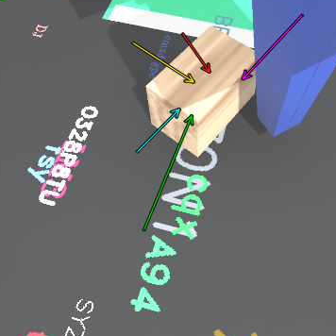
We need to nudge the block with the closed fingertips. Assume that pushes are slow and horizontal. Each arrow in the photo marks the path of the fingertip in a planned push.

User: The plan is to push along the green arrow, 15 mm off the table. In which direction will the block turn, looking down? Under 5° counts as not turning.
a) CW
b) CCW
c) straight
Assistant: c
